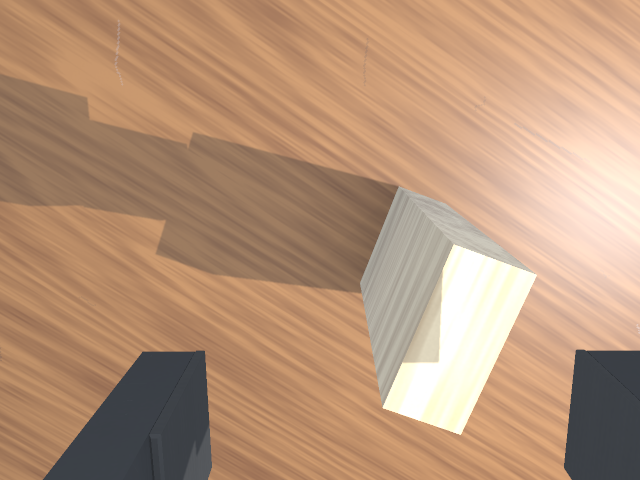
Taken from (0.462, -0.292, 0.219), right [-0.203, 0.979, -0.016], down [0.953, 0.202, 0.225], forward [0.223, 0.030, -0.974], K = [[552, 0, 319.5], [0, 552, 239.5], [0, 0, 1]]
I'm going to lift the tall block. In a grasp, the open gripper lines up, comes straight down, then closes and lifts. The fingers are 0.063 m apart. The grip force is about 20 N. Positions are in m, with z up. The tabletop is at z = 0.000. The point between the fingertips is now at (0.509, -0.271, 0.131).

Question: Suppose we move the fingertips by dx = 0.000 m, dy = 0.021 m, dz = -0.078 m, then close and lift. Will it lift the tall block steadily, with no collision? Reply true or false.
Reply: true
